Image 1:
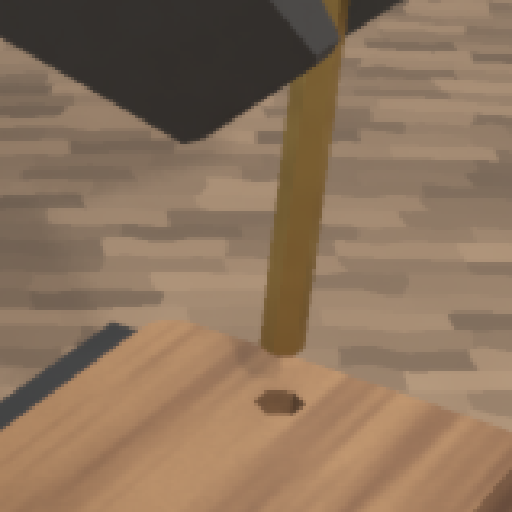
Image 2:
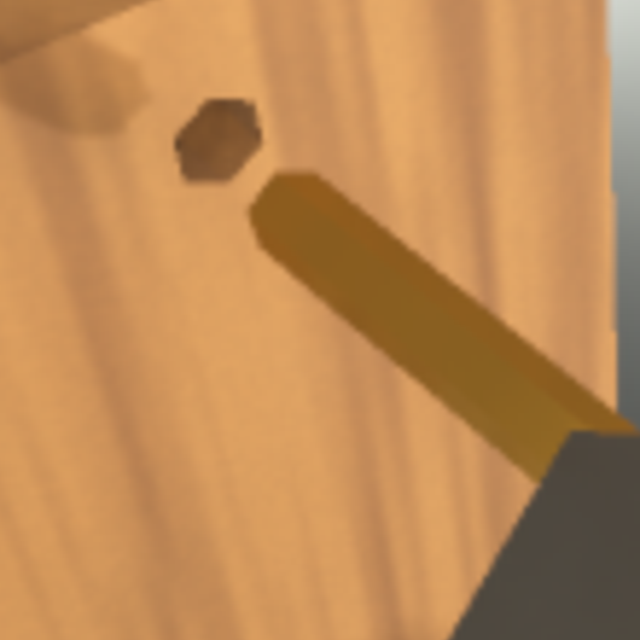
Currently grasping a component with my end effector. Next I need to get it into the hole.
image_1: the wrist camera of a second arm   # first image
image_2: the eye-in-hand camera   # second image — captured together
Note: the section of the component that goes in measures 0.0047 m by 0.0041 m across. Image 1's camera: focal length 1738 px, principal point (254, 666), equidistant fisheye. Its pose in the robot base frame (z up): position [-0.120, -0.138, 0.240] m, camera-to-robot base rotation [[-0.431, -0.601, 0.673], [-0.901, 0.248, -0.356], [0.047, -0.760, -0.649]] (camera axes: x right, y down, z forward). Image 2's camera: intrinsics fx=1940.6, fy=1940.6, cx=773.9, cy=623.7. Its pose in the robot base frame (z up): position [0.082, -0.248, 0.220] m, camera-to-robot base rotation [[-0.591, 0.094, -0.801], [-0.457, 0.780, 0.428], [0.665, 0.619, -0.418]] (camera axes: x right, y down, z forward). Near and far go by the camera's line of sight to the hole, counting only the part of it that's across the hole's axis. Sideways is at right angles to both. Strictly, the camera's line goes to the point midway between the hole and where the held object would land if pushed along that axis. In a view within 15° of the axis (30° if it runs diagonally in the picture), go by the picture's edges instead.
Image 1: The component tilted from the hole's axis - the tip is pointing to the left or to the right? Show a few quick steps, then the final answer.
Tip at (281, 348)
30 mm back along its center line: (315, 73)
If it were straight, that would be at (299, 79)
The difference has a component of 16.0 px to the right
At about 10.54 px/mm, that's 16.0 / 10.54 = 1.5 mm
Its tail end leans asin(1.5 / 30) = 3° that way, so its tip points to the left
Final answer: left
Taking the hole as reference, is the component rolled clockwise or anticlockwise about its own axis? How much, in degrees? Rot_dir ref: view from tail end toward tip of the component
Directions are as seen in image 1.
anticlockwise, 5°
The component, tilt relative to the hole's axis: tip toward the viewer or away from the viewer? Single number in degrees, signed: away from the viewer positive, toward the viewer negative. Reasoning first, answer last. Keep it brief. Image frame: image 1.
If it were straight, the component would be seen about 60° from end-on
It's seen about 64° from end-on
Its tail end leans 64 - 60 = 4° away from the viewer, so its tip points toward the viewer
Final answer: -4
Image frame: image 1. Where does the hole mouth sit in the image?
(279, 402)
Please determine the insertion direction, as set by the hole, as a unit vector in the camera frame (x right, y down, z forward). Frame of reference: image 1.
[-0.05, 0.76, 0.65]
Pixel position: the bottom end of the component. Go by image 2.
(283, 207)
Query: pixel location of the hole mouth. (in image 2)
(219, 141)
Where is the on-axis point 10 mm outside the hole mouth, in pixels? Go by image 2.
(330, 246)
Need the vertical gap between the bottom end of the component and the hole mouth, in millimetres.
6.4 mm
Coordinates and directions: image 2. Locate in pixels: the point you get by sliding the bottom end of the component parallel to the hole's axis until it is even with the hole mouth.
(213, 140)
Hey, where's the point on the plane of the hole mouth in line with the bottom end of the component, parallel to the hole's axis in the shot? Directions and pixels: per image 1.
(278, 401)
